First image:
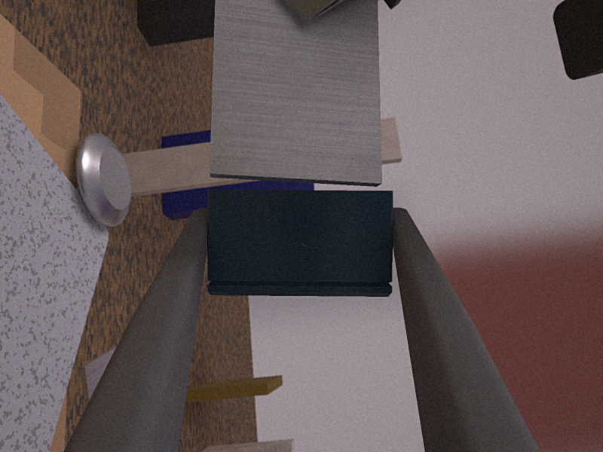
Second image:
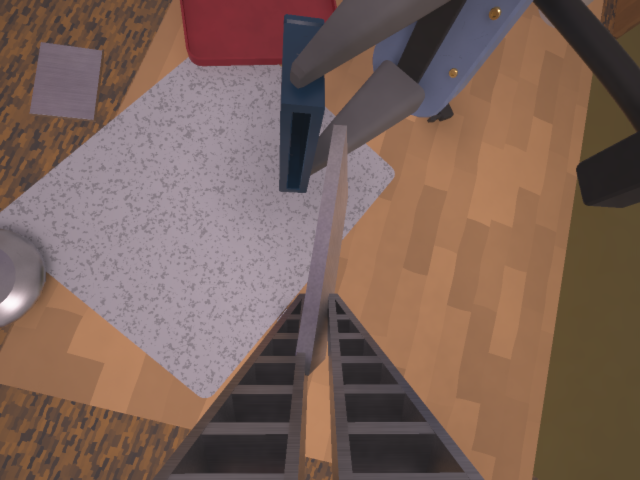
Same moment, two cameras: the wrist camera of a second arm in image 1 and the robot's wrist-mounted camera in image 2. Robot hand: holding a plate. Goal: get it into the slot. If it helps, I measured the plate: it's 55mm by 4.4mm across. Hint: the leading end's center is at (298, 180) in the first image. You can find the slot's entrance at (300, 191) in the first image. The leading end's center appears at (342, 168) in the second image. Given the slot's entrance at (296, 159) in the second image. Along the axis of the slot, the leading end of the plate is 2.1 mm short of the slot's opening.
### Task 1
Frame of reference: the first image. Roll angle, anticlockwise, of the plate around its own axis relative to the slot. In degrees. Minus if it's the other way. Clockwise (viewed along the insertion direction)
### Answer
13
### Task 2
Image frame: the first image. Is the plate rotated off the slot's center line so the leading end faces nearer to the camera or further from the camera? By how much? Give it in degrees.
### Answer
9 degrees nearer
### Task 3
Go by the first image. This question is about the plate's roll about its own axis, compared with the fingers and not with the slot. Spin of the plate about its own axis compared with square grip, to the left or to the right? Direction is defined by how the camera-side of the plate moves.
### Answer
Right
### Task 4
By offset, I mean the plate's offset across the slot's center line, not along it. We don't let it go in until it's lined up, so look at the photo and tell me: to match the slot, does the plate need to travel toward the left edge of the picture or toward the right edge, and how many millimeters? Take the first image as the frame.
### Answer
Toward the right edge, 1 mm
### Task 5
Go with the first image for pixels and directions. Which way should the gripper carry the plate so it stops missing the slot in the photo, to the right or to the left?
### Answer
It should carry it to the right.
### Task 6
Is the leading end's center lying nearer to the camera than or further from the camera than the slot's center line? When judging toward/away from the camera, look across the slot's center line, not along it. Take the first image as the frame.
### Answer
Nearer
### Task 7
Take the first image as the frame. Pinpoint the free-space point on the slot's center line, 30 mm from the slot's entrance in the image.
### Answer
(300, 108)
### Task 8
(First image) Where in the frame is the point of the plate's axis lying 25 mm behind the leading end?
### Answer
(298, 105)
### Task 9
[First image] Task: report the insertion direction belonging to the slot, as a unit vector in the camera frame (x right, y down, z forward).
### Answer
[-0.01, 1.00, 0.02]
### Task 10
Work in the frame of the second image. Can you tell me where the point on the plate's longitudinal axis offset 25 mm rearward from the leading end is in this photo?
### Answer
(333, 224)
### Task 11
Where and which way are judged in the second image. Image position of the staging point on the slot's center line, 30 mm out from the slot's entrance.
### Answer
(295, 230)
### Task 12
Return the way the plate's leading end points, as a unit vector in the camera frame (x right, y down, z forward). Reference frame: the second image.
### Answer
[0.15, -0.95, 0.28]
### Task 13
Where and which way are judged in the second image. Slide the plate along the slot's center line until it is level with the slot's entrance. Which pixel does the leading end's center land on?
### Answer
(342, 163)
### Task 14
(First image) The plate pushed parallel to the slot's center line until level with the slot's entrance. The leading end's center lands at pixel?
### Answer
(298, 187)
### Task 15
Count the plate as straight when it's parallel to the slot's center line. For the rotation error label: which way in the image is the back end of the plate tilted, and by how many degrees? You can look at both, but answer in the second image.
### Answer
Left, 9°
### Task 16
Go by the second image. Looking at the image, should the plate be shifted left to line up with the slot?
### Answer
Yes
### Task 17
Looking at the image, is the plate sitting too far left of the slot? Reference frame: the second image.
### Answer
No
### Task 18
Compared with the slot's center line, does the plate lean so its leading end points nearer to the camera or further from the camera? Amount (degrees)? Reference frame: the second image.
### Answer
1 degree further
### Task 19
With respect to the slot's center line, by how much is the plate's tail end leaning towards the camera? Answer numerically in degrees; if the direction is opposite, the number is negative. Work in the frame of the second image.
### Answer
1
